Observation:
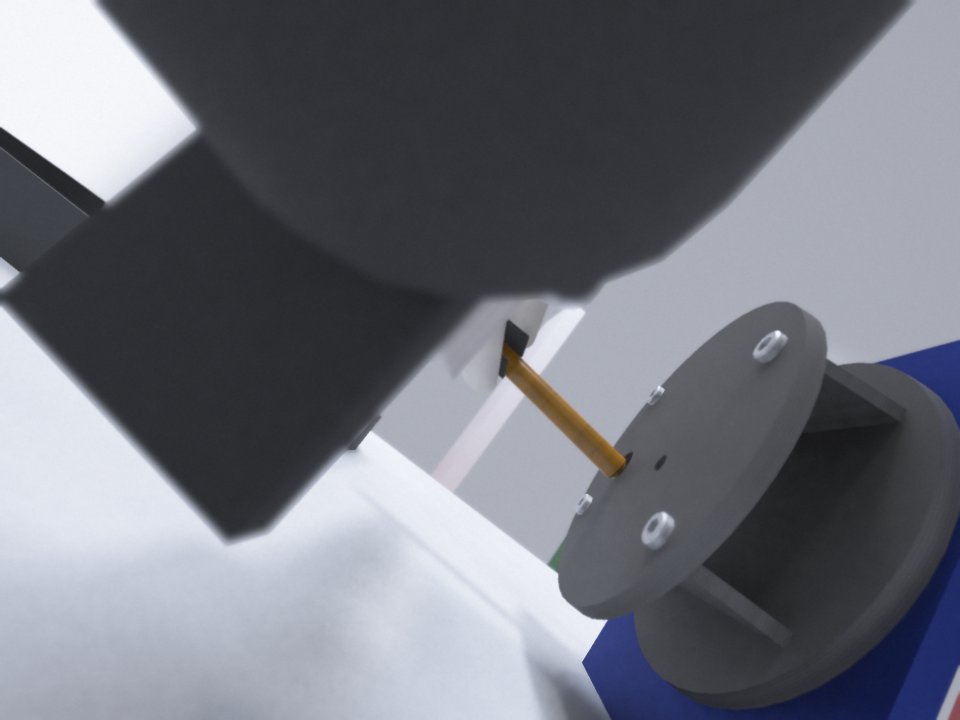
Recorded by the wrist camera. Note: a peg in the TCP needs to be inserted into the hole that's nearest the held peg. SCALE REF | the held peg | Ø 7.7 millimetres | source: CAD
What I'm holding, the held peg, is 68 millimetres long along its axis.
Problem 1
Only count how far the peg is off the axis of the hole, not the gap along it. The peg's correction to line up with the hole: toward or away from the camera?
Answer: Away

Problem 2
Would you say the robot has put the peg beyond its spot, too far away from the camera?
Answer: No

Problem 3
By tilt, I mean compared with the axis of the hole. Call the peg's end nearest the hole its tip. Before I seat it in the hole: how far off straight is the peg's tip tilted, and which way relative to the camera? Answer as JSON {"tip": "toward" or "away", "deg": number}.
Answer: {"tip": "toward", "deg": 3}

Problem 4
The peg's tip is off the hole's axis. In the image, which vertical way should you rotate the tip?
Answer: Up

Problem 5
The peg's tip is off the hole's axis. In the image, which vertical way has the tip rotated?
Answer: Down

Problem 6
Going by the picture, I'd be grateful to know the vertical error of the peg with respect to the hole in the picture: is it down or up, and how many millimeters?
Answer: Down, 2 mm
